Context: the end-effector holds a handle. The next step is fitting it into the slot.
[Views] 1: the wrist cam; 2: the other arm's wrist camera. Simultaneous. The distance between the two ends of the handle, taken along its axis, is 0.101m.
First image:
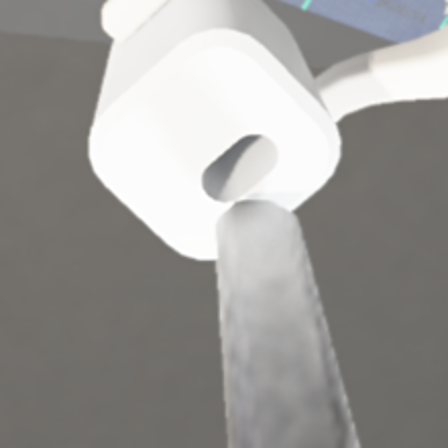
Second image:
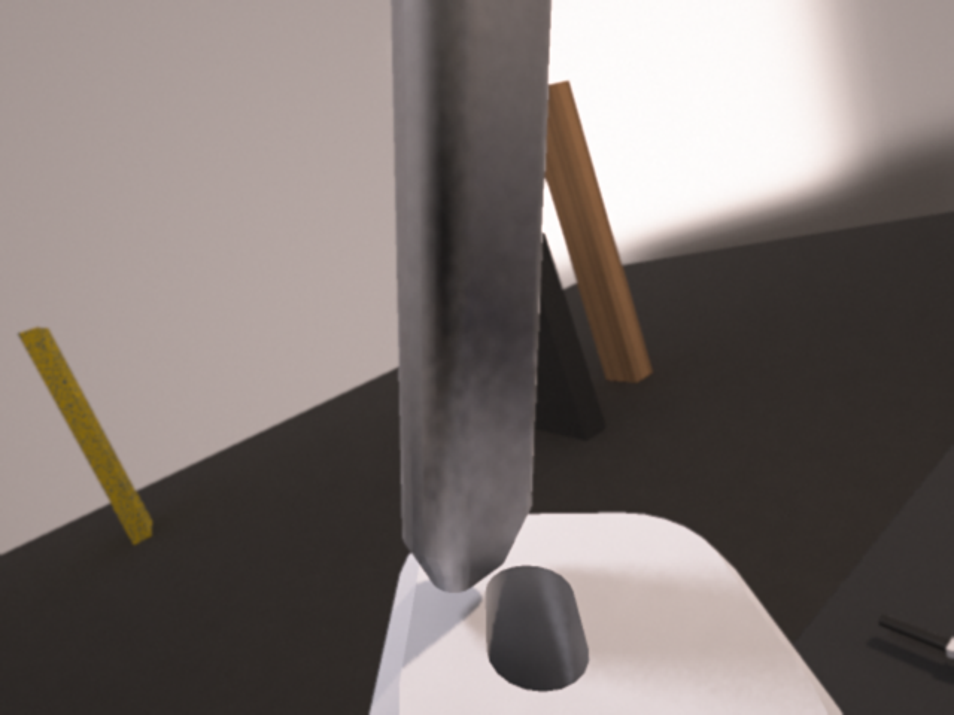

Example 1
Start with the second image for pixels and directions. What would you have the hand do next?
Twist the handle 42° anticlockwise, as seen from its rear end. Move the handle 5 mm to the right and 2 mm toward the viewer. Then slide it straight in.
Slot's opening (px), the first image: (239, 168)
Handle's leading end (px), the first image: (254, 210)
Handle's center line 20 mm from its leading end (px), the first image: (271, 313)
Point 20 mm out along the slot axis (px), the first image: (255, 262)
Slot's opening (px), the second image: (533, 618)
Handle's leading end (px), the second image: (469, 566)
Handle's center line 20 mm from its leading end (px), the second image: (472, 294)
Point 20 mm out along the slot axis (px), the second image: (535, 343)
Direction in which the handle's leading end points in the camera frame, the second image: [-0.01, 0.97, 0.24]
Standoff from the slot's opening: 3 mm
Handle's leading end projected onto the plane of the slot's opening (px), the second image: (470, 601)
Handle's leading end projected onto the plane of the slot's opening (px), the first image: (251, 198)
